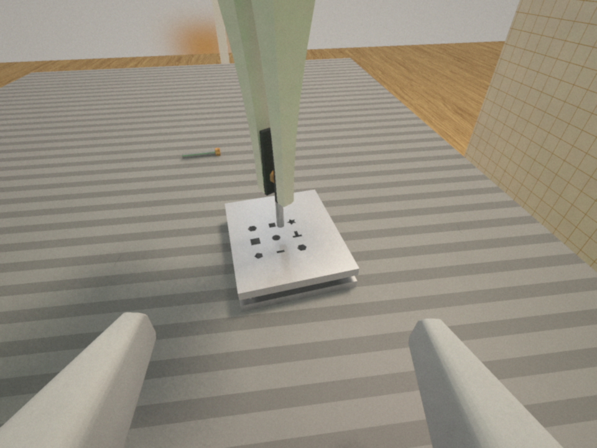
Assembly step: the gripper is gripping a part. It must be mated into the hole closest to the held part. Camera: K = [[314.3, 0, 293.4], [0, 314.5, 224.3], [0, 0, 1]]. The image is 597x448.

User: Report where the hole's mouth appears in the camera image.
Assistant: (276, 237)

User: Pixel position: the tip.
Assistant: (280, 225)

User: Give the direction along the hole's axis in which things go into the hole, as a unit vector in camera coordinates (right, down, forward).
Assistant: [0.02, 0.77, 0.63]

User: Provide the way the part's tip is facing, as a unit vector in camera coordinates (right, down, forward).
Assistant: [0.02, 0.76, 0.65]

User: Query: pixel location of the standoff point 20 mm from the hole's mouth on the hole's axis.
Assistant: (274, 211)

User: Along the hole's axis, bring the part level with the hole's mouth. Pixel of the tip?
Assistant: (281, 235)

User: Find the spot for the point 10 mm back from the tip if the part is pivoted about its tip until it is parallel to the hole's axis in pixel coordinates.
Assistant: (279, 211)

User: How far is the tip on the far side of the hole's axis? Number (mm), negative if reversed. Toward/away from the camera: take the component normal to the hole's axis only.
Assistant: 2

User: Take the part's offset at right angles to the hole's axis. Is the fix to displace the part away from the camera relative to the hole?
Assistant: No

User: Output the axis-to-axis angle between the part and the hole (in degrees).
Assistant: 1
